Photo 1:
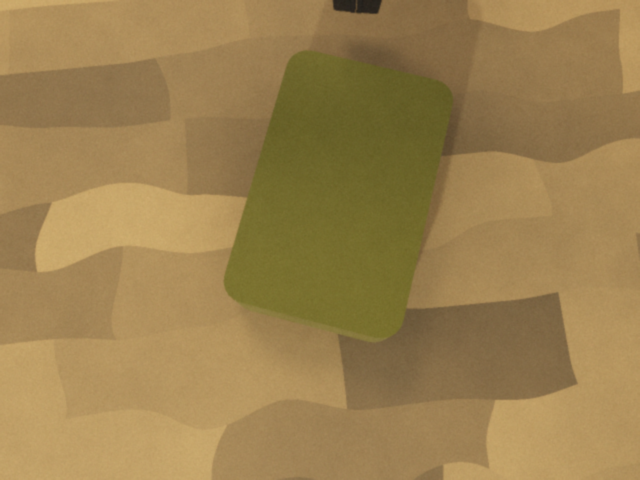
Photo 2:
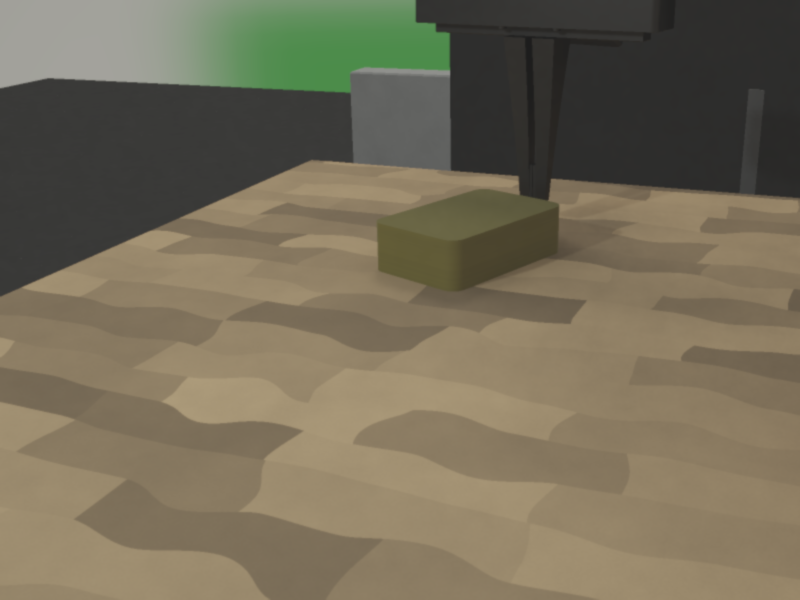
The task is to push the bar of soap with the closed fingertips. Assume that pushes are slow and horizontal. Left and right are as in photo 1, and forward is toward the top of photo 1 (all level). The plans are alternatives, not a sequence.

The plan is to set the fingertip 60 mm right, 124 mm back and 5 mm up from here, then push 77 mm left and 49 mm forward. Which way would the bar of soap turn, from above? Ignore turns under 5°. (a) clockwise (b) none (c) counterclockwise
a

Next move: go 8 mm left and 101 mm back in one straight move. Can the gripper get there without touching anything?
No.

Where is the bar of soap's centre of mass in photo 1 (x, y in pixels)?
(340, 197)

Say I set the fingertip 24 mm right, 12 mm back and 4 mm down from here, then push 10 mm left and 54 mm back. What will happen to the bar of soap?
It slides, and turns clockwise by about 10° (seen from above).

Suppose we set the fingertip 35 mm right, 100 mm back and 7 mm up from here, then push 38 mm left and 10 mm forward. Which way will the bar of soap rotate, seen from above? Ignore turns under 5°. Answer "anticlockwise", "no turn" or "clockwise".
clockwise

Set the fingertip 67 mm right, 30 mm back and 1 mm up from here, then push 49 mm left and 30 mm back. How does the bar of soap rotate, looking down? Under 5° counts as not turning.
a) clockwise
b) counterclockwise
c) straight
b
